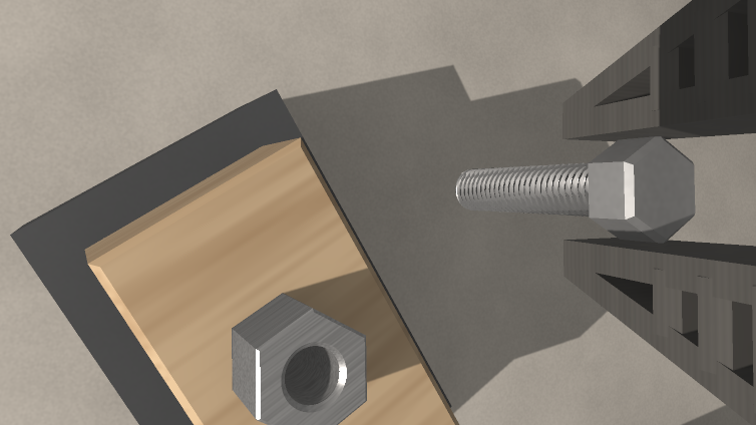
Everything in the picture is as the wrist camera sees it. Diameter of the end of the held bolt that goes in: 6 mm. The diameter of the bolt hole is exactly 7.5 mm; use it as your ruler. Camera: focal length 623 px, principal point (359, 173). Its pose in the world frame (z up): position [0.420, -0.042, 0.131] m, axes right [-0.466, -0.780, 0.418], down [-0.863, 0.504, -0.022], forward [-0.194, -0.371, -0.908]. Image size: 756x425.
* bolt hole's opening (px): (314, 376)
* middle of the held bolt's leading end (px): (471, 189)
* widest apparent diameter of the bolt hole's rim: 62 px
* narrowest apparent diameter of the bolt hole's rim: 53 px
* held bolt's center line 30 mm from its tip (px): (650, 189)
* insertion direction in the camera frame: [-0.42, 0.02, 0.91]
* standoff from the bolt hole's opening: 1.6 mm
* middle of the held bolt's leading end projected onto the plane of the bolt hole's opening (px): (465, 189)
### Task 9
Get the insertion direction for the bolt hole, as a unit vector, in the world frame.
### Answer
[0.00, 0.00, -1.00]
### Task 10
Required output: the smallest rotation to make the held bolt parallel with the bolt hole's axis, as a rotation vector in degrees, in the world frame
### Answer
[0, 0, 0]
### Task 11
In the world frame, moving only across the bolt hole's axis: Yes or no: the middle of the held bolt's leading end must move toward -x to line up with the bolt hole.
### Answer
yes
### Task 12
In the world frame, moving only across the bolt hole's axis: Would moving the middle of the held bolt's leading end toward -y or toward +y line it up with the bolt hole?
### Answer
+y
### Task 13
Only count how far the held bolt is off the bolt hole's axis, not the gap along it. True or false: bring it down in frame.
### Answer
True
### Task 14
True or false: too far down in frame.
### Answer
False
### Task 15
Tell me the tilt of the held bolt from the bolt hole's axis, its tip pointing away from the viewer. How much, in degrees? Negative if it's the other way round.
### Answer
0
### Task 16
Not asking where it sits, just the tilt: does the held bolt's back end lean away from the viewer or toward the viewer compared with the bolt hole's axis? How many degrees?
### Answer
0°
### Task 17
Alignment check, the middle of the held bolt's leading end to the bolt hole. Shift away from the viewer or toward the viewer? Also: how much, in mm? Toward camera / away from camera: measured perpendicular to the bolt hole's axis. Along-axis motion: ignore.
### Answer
toward, 15.1 mm
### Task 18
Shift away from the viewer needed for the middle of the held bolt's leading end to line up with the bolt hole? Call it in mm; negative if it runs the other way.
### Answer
-15.1
